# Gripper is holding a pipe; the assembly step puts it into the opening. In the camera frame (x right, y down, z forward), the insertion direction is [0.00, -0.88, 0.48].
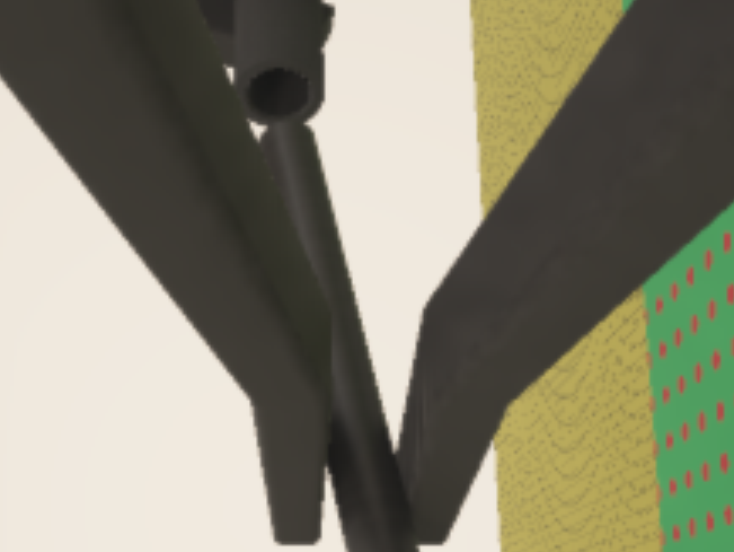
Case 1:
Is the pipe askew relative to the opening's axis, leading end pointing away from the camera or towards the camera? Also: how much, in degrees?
0°
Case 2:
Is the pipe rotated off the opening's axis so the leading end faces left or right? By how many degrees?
Left, 10°
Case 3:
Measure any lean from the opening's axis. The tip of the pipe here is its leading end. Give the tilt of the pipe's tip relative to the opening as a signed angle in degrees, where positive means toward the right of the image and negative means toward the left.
-10°
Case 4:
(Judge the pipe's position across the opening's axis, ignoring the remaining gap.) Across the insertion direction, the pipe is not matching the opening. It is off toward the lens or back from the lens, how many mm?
Back from the lens, 1.5 mm.
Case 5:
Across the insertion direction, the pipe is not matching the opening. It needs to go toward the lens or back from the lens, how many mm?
Toward the lens, 1.5 mm.
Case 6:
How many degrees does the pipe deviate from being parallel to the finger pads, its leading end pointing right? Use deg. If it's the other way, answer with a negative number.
-10
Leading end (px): (285, 142)
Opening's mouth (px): (279, 95)
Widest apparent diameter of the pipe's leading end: 59 px
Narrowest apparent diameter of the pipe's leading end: 42 px
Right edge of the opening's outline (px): (310, 94)
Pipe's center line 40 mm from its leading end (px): (361, 461)
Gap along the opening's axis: 5.5 mm
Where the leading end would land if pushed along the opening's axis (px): (285, 105)
